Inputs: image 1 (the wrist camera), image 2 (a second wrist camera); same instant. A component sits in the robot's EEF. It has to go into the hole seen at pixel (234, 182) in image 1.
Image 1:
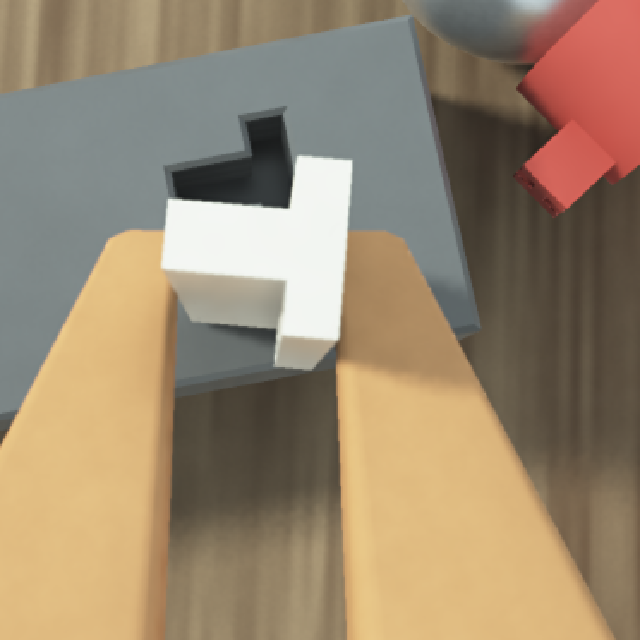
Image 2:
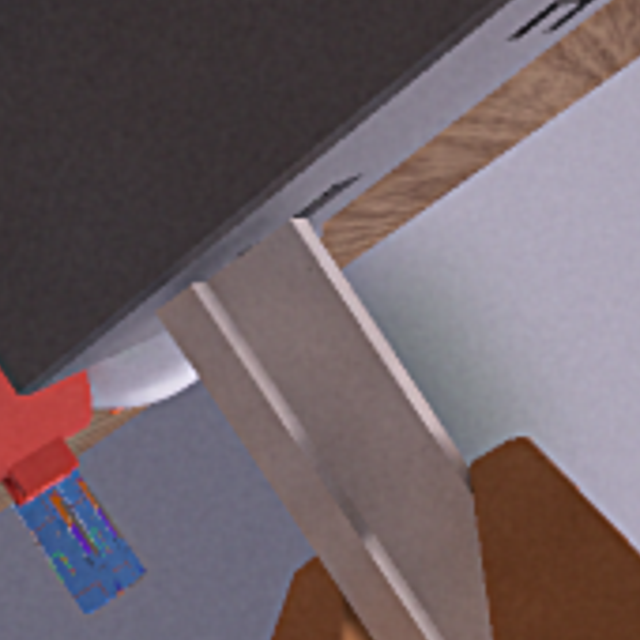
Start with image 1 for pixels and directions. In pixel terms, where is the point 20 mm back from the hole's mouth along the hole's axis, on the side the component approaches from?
(231, 146)
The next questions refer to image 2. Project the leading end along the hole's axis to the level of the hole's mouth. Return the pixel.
(228, 248)
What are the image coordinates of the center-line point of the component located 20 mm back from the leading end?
(363, 452)
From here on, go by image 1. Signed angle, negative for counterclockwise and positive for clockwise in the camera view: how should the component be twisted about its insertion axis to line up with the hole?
-16°
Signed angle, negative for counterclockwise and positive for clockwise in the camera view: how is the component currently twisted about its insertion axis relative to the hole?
16°
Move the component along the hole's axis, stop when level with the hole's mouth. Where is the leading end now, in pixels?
(255, 304)
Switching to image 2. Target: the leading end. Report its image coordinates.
(237, 262)
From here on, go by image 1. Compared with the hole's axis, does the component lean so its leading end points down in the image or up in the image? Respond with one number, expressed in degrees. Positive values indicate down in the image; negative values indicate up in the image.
0
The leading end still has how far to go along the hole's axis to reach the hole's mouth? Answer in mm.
1.5 mm
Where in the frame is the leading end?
(255, 302)
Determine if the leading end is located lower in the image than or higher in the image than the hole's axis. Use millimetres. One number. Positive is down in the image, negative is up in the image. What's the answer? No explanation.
13.5
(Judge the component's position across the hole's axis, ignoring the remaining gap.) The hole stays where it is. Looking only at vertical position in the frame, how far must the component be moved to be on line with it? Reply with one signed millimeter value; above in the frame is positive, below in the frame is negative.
+13.5 mm
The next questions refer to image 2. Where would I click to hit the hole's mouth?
(294, 222)
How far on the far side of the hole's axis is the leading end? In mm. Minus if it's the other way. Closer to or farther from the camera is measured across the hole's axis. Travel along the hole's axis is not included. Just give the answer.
-12.1
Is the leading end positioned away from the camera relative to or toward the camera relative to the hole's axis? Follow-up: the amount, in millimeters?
12.1 mm toward
